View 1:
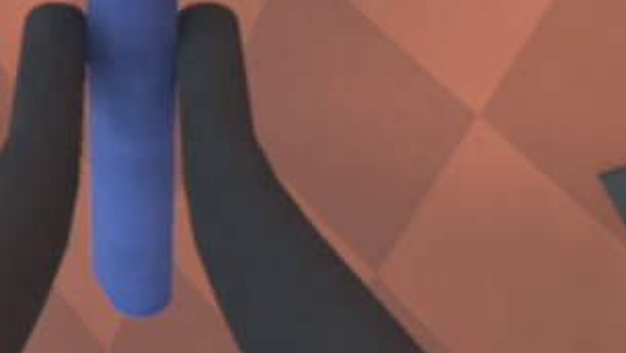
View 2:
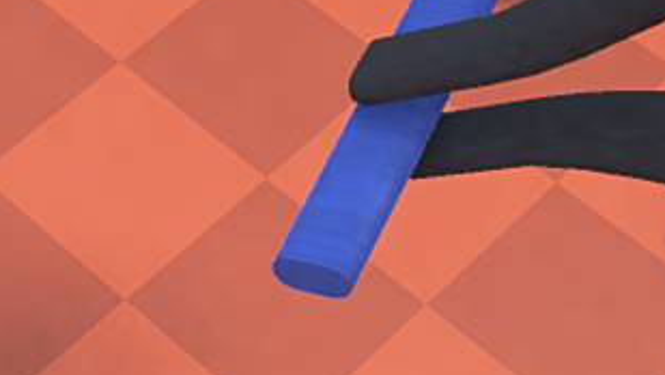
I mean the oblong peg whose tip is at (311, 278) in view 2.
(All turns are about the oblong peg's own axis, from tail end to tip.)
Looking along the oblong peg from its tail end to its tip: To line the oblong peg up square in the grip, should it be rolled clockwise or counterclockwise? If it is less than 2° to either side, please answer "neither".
Clockwise

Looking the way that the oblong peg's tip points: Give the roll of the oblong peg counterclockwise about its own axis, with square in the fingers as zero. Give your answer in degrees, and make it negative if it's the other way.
24

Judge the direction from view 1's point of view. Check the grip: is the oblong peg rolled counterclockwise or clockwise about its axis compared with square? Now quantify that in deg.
Counterclockwise, 24°

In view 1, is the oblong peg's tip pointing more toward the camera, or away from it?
Away

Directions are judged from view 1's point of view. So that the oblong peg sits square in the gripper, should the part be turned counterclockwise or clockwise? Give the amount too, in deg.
Clockwise, 24°
